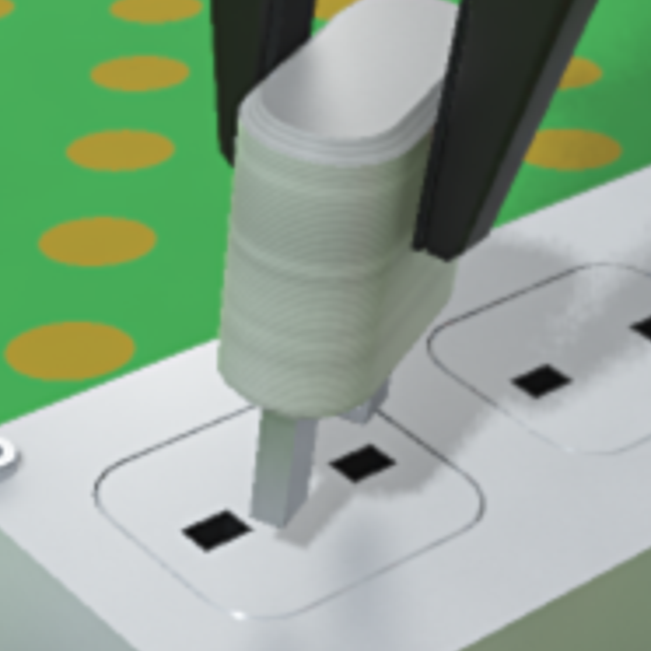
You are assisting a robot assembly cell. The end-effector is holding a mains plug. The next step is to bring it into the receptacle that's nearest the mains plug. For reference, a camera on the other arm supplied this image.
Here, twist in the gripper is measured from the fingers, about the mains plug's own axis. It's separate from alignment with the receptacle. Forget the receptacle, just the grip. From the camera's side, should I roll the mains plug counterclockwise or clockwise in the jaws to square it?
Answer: clockwise
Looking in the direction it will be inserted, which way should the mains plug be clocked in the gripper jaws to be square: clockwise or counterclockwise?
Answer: Clockwise
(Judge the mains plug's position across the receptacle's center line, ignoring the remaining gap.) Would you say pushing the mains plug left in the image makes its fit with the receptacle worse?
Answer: No
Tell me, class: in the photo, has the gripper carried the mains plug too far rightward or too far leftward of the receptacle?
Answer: It has carried it too far rightward.
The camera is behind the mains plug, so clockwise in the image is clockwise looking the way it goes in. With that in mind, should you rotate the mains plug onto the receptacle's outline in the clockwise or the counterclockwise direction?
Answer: Rotate it in the clockwise direction.
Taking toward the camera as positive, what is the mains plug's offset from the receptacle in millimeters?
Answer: 1.2 mm
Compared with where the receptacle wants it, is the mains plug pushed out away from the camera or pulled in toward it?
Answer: Pulled in
